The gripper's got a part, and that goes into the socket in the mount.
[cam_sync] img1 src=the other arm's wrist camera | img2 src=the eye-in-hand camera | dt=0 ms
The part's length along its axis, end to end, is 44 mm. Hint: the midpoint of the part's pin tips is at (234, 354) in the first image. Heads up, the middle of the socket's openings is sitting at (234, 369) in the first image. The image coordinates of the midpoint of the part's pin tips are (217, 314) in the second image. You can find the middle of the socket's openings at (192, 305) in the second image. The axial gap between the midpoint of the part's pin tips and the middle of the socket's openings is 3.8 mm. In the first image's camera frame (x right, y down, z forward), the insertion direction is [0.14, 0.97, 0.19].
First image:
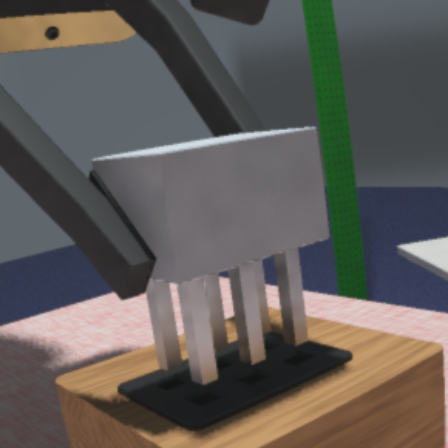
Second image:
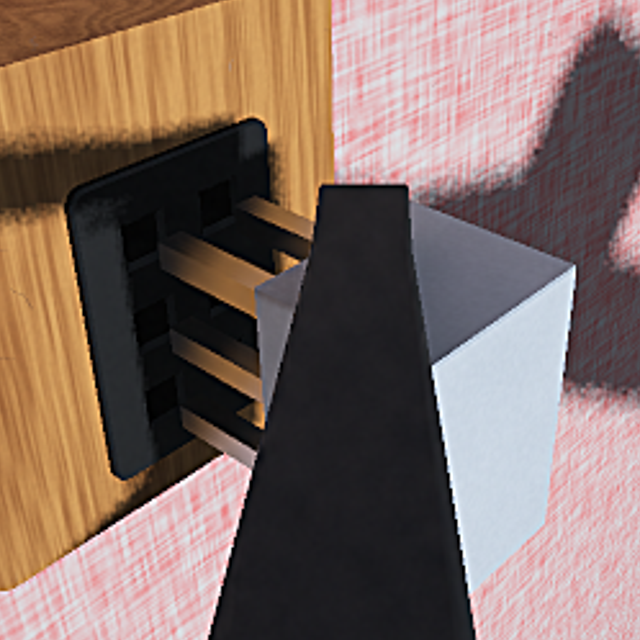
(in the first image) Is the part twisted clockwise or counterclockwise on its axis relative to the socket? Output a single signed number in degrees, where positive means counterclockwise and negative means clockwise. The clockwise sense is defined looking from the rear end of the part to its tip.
+0.7

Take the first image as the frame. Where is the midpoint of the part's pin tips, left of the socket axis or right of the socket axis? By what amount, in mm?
Right, 0.4 mm

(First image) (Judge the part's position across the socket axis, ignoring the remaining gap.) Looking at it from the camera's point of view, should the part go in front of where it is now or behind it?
behind

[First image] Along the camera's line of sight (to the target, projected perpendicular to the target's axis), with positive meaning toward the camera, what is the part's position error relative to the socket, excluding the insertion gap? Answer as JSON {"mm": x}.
{"mm": 0.9}

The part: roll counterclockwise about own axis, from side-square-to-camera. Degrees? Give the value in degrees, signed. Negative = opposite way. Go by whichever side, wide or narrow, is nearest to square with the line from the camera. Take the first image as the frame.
+35.6
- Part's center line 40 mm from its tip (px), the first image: (207, 161)
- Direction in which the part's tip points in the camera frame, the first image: [0.14, 0.97, 0.19]
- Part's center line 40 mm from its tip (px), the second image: (466, 445)
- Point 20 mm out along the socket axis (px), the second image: (303, 364)
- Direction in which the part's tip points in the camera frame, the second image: [-0.76, -0.39, 0.53]
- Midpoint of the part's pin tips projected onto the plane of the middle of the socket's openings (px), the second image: (198, 303)
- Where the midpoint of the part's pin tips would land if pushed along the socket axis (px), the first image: (237, 371)

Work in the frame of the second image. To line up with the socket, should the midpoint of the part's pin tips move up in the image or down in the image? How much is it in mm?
Down, 0.6 mm
